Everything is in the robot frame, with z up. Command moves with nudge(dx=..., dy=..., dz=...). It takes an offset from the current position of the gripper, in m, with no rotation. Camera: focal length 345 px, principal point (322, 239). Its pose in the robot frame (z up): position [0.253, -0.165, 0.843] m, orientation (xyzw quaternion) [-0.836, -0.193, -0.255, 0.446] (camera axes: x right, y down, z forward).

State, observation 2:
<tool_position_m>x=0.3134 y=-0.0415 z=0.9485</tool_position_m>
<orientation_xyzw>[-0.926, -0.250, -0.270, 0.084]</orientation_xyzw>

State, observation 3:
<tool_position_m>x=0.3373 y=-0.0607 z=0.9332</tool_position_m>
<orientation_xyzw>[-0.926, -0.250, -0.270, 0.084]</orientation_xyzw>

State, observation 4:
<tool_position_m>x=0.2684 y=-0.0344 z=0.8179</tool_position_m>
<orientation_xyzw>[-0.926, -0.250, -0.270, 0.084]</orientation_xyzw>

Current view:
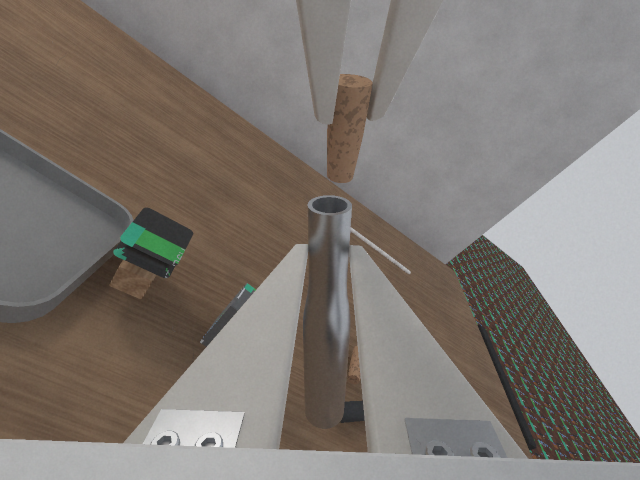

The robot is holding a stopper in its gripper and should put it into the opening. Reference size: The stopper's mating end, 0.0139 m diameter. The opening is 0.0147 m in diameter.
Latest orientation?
[-0.926, -0.250, -0.270, 0.084]
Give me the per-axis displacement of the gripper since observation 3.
x=-0.0689 y=0.0263 z=-0.1153
